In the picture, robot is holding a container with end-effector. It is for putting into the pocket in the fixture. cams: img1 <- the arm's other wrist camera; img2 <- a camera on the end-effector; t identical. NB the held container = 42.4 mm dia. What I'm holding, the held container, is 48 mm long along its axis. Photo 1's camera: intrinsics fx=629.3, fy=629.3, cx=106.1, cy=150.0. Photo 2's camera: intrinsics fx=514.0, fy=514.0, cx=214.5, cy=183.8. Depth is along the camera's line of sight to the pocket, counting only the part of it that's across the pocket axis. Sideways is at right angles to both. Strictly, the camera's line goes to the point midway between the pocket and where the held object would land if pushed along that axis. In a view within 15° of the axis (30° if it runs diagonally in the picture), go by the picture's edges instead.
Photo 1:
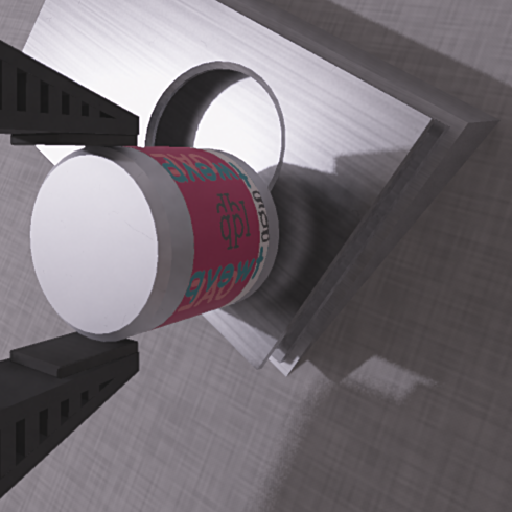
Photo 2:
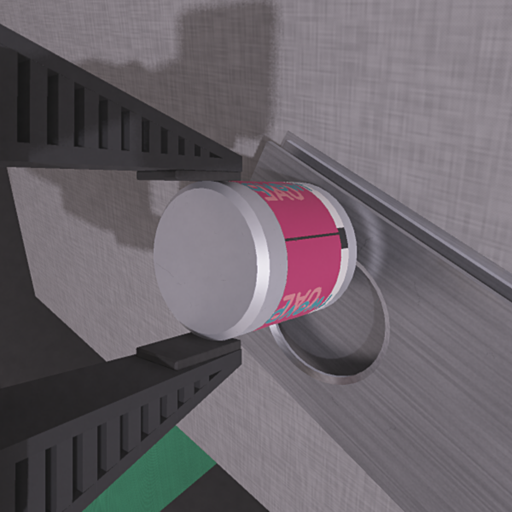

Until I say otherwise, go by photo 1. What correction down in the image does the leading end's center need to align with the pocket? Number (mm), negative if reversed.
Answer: -22.7
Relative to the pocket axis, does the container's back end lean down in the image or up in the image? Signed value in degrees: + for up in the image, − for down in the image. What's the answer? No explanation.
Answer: -5
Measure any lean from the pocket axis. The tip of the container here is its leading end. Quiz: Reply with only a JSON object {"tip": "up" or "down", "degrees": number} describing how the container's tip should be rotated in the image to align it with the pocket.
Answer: {"tip": "down", "degrees": 5}
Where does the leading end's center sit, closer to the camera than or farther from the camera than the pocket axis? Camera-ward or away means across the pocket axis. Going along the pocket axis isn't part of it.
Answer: Closer
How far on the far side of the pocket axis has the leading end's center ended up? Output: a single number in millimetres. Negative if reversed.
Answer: -5.9
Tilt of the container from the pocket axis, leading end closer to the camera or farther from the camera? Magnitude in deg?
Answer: Farther, 1°
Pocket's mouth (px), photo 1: (208, 143)
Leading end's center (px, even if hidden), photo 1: (211, 225)
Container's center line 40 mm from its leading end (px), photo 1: (111, 240)
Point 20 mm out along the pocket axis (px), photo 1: (165, 135)
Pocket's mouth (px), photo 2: (321, 313)
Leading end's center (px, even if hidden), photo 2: (301, 246)
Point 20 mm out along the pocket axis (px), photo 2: (287, 331)
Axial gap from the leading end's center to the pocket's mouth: 3.2 mm
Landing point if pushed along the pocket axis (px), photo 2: (306, 244)
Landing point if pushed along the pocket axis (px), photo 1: (217, 226)
